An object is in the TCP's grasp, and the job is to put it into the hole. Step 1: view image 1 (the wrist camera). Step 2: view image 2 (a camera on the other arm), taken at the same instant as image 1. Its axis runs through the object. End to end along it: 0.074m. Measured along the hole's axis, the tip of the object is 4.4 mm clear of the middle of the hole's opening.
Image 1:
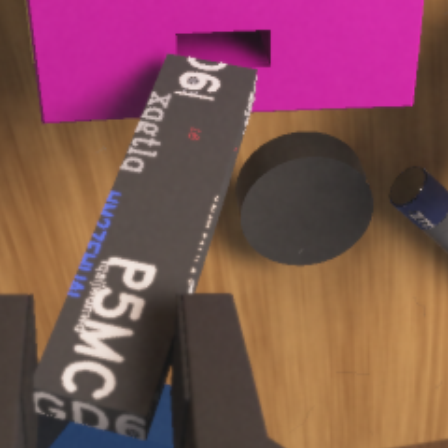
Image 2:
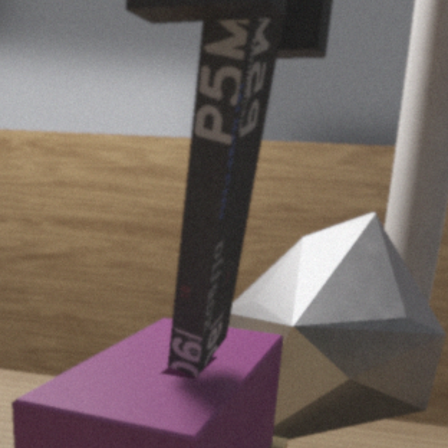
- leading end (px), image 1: (211,75)
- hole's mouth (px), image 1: (223,50)
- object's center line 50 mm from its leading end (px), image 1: (136,283)
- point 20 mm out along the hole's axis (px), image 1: (236,105)
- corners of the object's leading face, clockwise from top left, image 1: (167,52), (257,68), (254,97), (167,81)
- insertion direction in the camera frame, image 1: [0.05, -0.64, 0.77]
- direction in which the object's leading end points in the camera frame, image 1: [0.34, -0.75, 0.57]
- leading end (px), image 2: (198,351)
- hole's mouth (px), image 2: (190,364)
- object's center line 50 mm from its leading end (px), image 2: (231,118)
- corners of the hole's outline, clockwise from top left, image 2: (159,373), (187,352), (218,357), (193,379)
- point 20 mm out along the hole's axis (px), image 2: (194,278)
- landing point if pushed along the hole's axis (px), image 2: (197,370)
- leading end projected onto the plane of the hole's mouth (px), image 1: (209,63)

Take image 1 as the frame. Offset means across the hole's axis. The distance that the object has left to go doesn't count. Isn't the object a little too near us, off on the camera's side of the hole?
No

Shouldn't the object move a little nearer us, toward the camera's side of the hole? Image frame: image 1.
Yes

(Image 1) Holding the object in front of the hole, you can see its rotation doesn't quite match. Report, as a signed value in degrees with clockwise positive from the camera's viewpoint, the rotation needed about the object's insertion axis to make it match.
-3 degrees

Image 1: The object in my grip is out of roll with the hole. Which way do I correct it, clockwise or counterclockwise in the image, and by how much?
Counterclockwise, by 3°.

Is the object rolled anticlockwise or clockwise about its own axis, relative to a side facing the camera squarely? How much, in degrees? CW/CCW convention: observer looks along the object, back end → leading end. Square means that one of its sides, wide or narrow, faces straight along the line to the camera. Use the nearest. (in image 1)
anticlockwise, 13°

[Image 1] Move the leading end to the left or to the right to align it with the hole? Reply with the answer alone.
right

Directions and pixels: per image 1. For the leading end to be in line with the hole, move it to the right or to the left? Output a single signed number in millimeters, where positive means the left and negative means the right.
-3

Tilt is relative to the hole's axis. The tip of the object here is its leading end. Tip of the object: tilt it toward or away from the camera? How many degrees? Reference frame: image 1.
Away, 7°

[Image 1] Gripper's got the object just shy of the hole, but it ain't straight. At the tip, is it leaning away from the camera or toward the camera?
Toward
